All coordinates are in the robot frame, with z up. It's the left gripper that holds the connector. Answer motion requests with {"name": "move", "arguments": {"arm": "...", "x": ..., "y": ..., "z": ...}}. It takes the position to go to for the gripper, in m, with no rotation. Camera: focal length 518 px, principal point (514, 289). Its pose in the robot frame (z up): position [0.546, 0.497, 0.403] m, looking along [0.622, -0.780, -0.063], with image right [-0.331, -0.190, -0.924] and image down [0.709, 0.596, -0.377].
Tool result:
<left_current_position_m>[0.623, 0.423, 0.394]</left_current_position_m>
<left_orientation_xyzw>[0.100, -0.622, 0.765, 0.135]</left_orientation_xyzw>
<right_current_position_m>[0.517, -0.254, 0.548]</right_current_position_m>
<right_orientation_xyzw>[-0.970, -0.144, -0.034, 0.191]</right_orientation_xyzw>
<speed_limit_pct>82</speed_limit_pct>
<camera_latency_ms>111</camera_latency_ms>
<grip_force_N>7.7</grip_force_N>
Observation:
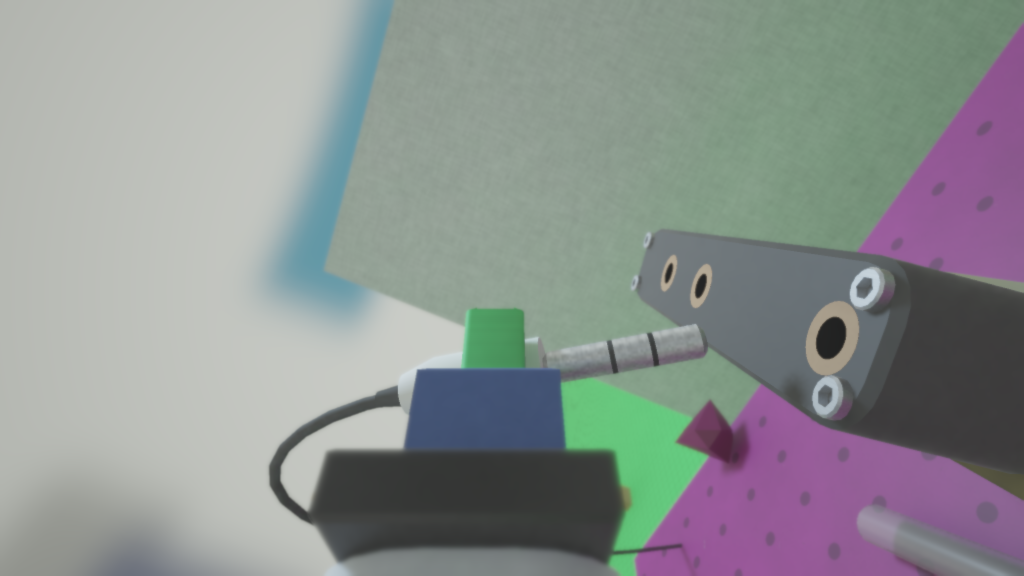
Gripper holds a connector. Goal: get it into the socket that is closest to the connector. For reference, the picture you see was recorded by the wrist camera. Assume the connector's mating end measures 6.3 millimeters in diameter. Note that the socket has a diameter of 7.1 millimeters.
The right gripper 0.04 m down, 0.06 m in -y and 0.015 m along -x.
{"name": "move", "arguments": {"arm": "right", "x": 0.502, "y": -0.314, "z": 0.508}}
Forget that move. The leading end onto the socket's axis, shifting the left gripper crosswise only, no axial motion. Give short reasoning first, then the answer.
Now at [0.623, 0.423, 0.394]
Move by [-0.012, 0.007, 0.001]
x: 0.623 - 0.012 = 0.611
y: 0.423 + 0.007 = 0.430
z: 0.394 + 0.001 = 0.395
So: {"name": "move", "arguments": {"arm": "left", "x": 0.611, "y": 0.430, "z": 0.395}}
